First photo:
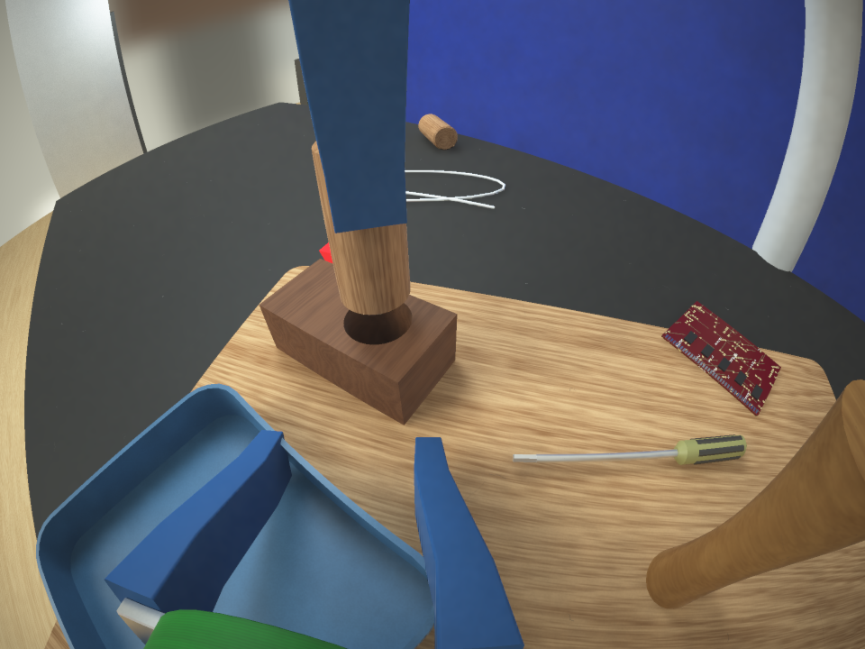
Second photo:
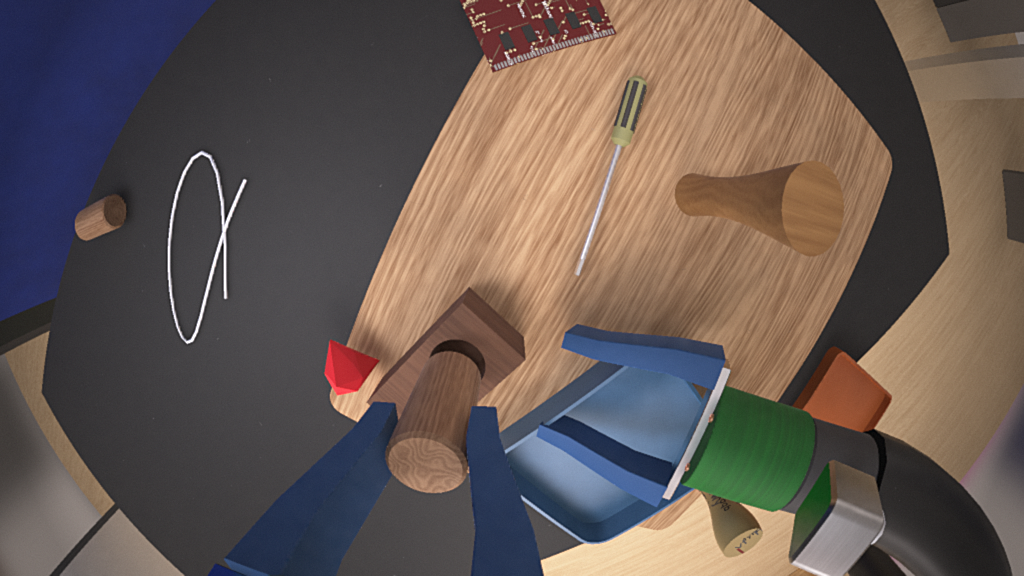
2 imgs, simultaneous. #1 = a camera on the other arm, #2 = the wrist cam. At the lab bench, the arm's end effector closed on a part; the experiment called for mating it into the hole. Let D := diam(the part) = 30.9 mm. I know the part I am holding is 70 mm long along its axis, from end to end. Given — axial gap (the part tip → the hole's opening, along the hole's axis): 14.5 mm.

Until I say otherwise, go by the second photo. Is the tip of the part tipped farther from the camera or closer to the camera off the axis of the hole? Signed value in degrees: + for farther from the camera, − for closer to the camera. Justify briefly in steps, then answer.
If it were straight, the part would be seen about 30° from end-on
It's seen about 30° from end-on
Its back end leans 30 - 30 = 0°
So: 0
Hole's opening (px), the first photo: (377, 319)
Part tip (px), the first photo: (375, 293)
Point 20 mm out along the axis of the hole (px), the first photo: (372, 285)
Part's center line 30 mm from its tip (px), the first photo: (367, 234)
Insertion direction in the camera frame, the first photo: [0.02, 0.73, 0.68]
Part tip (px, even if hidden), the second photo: (451, 376)
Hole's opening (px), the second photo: (456, 365)
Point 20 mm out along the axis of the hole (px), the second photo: (451, 383)
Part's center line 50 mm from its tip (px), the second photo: (434, 434)
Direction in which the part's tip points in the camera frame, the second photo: [0.00, -0.26, 0.97]
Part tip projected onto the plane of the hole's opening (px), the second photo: (455, 364)
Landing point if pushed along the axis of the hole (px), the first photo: (379, 317)
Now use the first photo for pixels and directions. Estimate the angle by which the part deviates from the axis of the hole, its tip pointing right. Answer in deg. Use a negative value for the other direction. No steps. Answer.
0
